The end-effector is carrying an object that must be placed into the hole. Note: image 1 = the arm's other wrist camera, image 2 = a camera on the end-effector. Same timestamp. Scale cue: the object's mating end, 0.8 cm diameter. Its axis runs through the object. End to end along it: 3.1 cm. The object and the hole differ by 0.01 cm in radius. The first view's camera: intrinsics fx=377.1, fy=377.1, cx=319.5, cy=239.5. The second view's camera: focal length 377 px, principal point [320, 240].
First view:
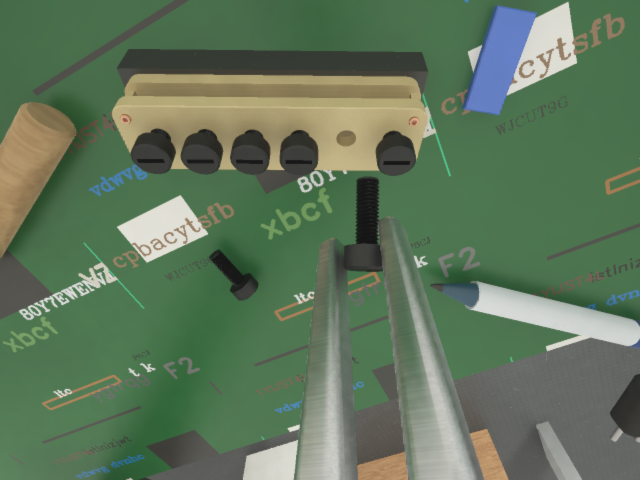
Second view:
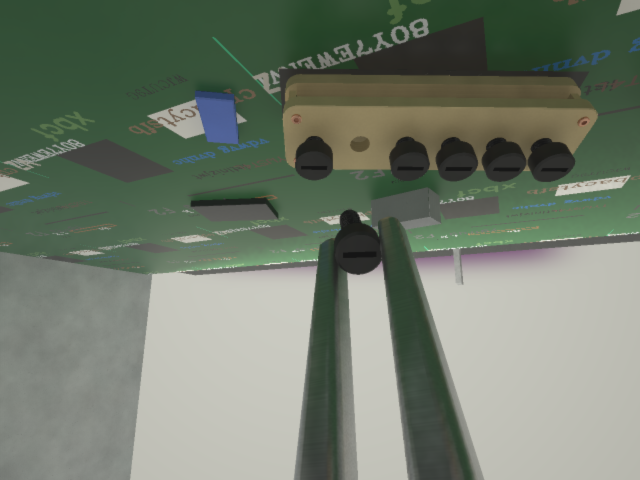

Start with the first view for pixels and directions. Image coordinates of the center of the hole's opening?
[346, 138]
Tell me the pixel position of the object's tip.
[367, 179]
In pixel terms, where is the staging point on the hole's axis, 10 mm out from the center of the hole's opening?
[347, 154]
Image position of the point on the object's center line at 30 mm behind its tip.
[366, 267]
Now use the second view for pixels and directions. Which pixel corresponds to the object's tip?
[349, 218]
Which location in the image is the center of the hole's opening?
[360, 144]
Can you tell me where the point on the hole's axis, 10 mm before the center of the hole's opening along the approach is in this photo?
[361, 160]
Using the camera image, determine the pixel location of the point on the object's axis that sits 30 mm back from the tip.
[359, 253]
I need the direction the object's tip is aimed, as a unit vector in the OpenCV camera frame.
[-0.03, -0.41, 0.91]
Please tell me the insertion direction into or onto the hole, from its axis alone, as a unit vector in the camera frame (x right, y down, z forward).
[0.00, -0.80, 0.60]
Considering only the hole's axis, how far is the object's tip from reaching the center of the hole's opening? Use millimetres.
33 mm
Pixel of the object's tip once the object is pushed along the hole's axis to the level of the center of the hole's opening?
[345, 160]
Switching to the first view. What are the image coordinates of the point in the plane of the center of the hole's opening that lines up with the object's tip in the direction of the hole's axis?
[361, 120]
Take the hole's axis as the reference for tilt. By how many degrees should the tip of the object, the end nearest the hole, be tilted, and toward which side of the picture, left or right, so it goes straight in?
6° to the left
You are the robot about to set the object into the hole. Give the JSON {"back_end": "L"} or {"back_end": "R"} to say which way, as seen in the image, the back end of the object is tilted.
{"back_end": "L"}
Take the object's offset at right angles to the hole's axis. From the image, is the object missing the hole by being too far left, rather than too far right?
No
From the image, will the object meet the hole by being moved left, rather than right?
Yes
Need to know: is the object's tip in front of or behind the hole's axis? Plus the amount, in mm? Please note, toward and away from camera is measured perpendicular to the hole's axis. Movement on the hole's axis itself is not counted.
In front, 8 mm
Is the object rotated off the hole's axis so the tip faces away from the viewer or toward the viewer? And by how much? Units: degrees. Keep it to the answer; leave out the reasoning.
Toward, 28°
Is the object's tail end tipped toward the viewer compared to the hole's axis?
No
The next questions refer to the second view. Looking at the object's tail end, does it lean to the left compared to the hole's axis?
No
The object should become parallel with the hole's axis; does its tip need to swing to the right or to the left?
Right
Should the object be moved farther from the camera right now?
No
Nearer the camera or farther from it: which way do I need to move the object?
Nearer the camera.
